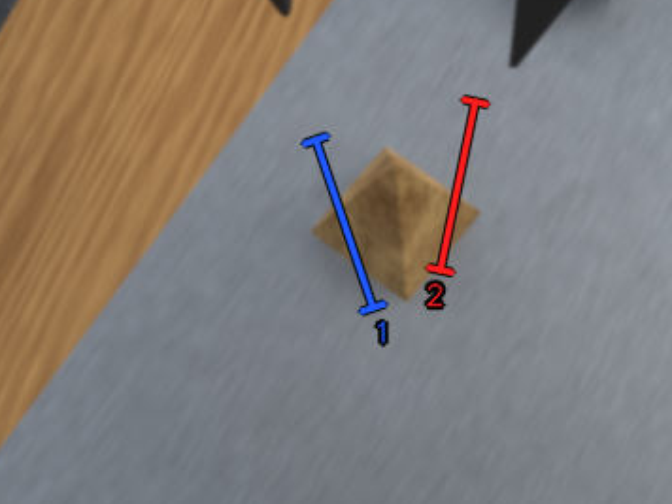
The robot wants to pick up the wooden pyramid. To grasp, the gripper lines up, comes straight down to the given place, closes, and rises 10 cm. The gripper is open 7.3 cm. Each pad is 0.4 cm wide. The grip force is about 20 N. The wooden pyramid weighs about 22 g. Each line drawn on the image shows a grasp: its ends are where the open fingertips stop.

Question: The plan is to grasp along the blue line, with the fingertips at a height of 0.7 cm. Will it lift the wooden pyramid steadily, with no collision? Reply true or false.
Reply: false
